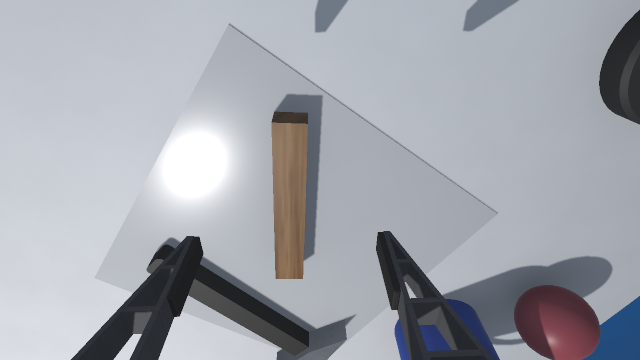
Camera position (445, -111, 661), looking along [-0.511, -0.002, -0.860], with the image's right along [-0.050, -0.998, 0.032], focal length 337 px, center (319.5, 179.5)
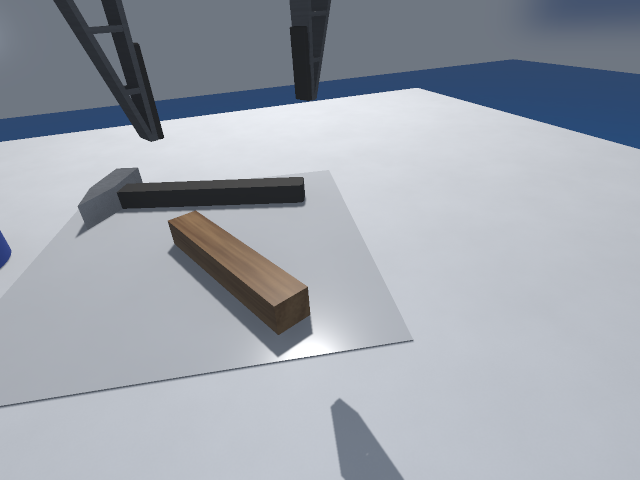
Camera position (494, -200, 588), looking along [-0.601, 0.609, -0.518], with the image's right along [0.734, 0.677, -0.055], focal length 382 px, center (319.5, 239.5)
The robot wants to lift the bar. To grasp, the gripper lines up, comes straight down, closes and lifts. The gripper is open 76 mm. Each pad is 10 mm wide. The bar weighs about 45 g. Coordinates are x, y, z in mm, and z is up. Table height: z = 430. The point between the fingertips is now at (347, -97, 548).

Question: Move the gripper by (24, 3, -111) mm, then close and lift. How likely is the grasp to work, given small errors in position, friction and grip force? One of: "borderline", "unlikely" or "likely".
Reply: borderline

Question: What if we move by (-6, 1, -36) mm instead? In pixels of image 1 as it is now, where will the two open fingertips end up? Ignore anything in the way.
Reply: (220, 207) and (362, 204)

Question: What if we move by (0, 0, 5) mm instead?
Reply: (198, 251) and (378, 247)

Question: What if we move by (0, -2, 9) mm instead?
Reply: (200, 259) and (384, 254)

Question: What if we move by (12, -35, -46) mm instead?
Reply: (286, 166) and (427, 163)
